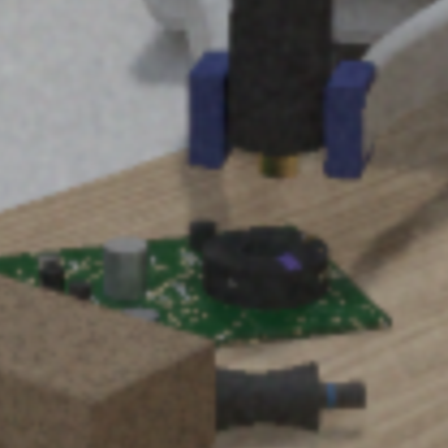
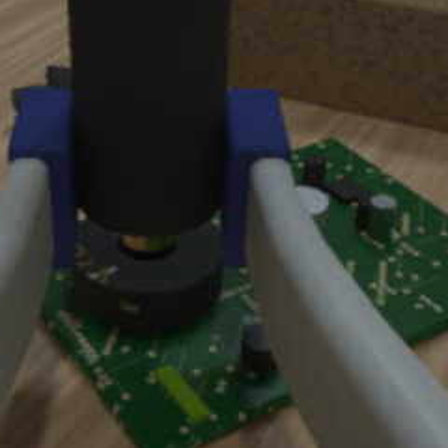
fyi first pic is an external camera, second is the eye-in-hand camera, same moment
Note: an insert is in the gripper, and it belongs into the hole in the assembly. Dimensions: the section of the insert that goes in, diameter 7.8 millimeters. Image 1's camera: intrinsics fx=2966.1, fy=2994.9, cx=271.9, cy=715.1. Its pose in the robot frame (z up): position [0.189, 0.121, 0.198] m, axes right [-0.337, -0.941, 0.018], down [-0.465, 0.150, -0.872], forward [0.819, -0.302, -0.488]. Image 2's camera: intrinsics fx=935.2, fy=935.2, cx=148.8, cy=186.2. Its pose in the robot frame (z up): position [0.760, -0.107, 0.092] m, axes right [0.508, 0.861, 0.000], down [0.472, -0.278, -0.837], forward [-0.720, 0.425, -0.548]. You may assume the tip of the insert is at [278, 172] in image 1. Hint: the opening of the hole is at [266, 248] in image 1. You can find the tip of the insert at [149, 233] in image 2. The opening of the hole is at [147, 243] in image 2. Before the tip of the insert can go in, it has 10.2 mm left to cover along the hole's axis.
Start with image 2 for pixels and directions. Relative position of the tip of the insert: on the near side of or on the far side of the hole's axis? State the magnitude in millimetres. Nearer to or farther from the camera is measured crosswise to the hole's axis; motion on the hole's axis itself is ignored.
11.7 mm to the near side
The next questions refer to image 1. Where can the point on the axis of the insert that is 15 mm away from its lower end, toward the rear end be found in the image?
[279, 91]
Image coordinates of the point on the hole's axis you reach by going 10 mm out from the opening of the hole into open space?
[267, 195]
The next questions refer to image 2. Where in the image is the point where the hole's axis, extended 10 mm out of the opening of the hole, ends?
[147, 186]
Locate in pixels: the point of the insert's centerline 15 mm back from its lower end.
[149, 134]
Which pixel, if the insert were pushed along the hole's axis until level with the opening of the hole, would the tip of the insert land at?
[149, 294]
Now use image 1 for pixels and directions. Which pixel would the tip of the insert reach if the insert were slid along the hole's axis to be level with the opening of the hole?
[277, 226]
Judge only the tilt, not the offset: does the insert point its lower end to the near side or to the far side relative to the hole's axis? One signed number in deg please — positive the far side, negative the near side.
0
